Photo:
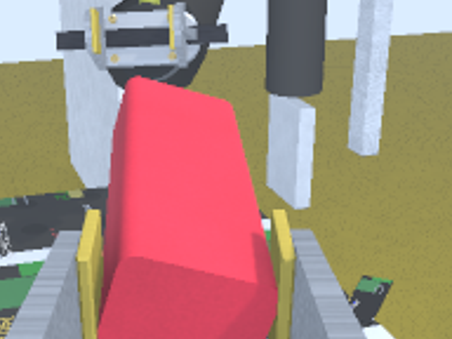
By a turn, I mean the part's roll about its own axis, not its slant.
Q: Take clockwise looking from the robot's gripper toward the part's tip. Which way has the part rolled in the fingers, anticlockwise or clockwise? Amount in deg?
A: 17° clockwise
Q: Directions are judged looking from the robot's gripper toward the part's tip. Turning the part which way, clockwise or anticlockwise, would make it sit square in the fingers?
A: Anticlockwise
